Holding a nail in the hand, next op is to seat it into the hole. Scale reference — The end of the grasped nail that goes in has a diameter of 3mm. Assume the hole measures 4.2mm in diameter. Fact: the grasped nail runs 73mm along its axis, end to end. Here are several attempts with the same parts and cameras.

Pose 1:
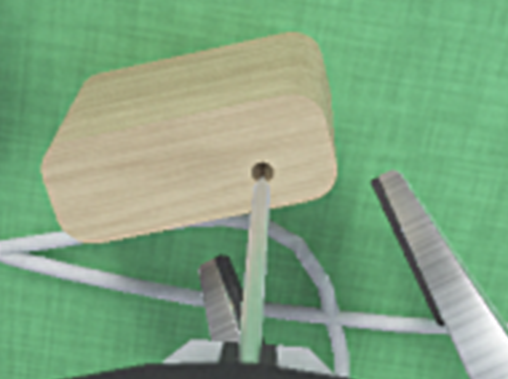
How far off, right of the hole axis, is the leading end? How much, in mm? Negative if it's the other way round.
0.0
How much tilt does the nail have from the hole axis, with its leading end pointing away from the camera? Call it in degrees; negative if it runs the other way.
0
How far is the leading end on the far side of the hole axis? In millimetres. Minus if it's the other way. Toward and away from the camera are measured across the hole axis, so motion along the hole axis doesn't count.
0.0
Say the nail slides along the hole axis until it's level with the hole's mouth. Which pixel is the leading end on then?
(262, 172)

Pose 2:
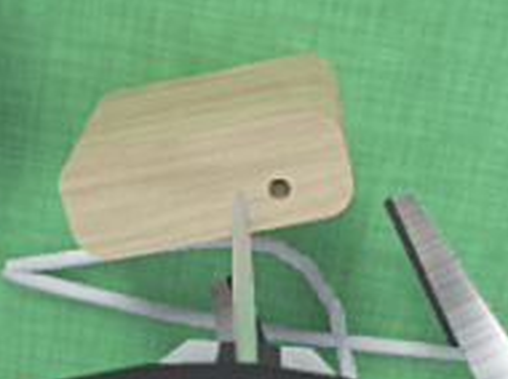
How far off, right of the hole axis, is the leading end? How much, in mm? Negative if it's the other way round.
-7.1
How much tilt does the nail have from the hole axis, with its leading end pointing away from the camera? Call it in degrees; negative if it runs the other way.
1
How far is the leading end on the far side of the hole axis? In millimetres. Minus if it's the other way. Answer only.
-0.2
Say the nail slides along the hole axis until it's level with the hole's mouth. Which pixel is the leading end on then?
(239, 185)

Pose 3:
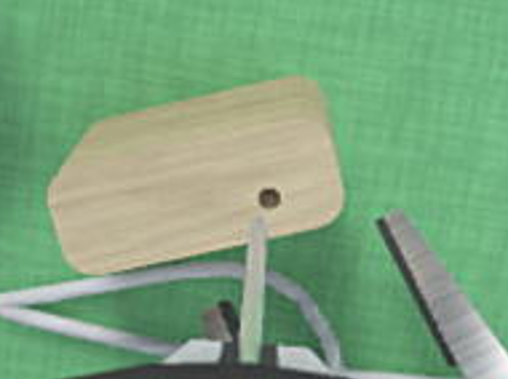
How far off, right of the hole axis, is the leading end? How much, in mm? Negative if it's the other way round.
-1.6
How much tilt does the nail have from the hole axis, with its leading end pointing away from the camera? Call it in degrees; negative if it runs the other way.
0
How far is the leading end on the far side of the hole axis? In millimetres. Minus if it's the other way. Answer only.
3.3
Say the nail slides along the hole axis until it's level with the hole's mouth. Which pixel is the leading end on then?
(259, 215)

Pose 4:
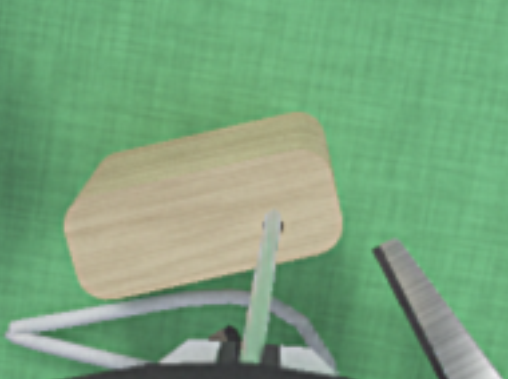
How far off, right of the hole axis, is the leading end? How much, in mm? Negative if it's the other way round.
0.2
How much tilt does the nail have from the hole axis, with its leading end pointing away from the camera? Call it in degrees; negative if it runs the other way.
-4
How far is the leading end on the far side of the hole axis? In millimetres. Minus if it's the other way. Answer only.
-6.7
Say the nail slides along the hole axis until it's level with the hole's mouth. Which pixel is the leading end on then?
(274, 192)

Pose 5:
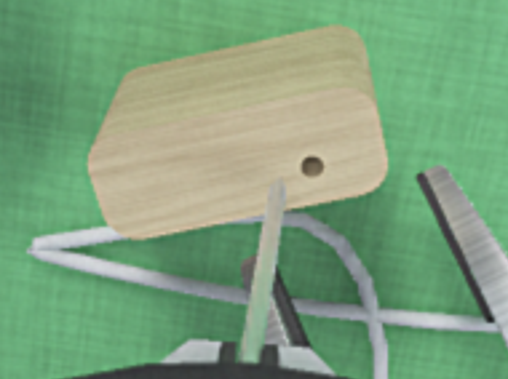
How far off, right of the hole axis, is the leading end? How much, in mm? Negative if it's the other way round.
-5.7
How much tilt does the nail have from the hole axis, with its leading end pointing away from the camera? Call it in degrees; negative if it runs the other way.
0
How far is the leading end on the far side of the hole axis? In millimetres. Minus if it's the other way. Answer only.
2.1
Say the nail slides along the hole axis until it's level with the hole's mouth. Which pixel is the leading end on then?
(279, 177)

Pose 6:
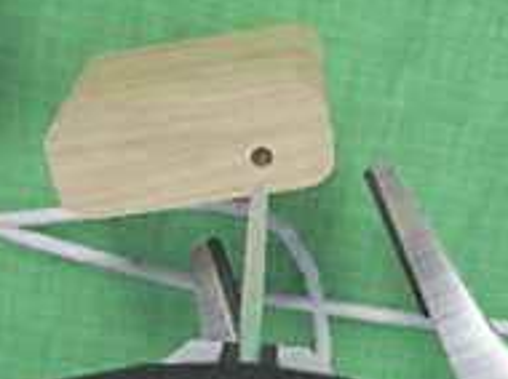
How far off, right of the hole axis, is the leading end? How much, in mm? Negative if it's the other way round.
0.0
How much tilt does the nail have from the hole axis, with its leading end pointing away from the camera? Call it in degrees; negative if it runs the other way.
1
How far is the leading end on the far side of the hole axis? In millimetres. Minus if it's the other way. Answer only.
1.7
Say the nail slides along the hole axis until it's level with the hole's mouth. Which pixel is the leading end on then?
(260, 166)
